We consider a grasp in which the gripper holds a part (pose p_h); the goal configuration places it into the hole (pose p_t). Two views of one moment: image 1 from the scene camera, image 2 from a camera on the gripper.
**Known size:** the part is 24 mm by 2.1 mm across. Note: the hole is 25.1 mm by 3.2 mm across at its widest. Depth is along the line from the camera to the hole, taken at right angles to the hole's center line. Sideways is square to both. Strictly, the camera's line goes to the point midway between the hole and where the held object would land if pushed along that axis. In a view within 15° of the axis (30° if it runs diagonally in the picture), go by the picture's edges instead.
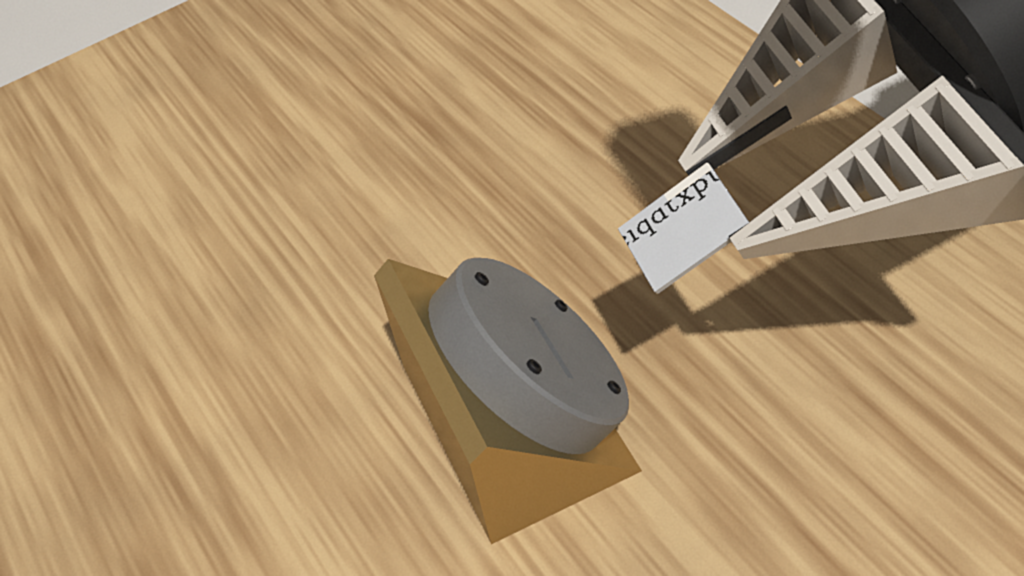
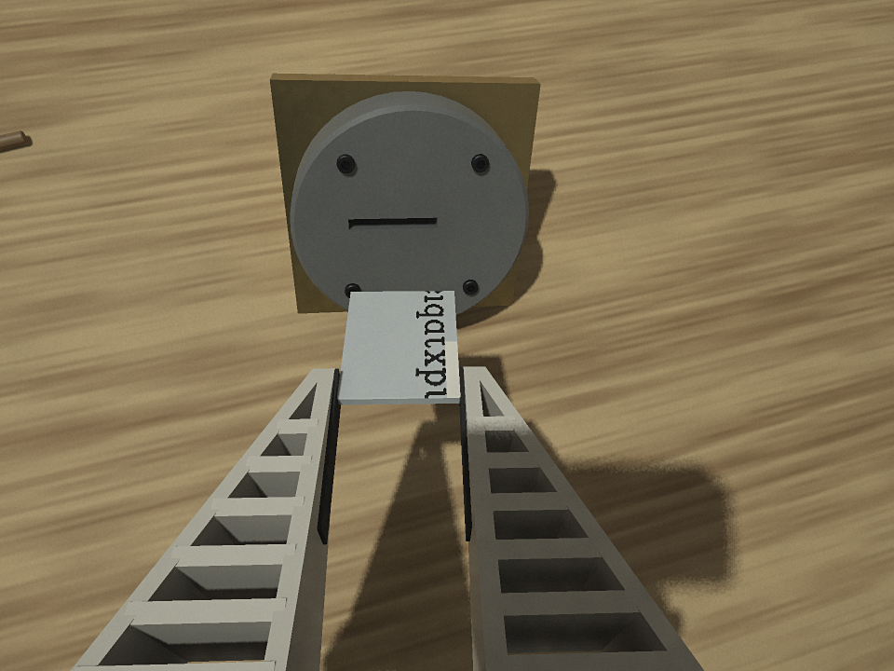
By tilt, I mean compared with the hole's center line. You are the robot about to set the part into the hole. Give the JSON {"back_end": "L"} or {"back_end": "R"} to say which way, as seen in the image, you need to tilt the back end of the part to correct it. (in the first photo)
{"back_end": "L"}
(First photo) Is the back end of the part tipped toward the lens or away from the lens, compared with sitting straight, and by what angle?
Away from the lens, 4°
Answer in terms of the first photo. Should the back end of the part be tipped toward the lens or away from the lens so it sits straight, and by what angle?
Toward the lens, 4°
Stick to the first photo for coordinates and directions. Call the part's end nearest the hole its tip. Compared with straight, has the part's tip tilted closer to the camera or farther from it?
Closer to the camera.
